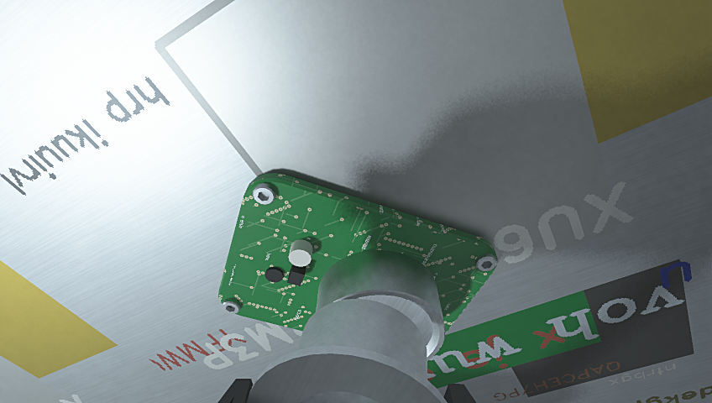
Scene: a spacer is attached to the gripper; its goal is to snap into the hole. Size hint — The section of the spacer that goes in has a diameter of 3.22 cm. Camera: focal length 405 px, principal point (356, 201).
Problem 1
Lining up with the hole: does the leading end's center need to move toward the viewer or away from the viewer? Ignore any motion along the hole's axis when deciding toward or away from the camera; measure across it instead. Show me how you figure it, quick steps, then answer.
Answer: Leading end at (363, 350), hole at (379, 337)
Gap along the axis ≈ 14.1 mm
Pushed straight in, it lands at (363, 307)
Its miss has a component of 30.0 px toward the viewer
Scale that way ≈ 2.25 px/mm
Offset = 30.0 / 2.25 = 13.3 mm
Answer: away

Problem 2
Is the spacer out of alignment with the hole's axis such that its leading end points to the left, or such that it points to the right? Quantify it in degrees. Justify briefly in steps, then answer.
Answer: Leading end at (363, 350)
10 mm back along its center line: (357, 381)
If it were straight, that would be at (363, 386)
The difference has a component of 5.7 px to the left
At about 4.26 px/mm, that's 5.7 / 4.26 = 1.3 mm
Its back end leans asin(1.3 / 10) = 7° that way, so its leading end points to the right
Answer: right, 7 degrees

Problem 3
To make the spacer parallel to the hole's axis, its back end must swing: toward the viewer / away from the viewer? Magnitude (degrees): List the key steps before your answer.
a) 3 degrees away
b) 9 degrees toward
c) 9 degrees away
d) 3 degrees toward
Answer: If it were straight, the spacer would be seen about 54° from end-on
It's seen about 45° from end-on
Its back end leans 54 - 45 = 9° toward the viewer, so its leading end points away from the viewer
Answer: c
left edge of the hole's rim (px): (325, 337)
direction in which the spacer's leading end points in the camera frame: [0.15, -0.41, 0.90]
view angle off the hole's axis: 53 degrees
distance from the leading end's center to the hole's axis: 14.1 mm
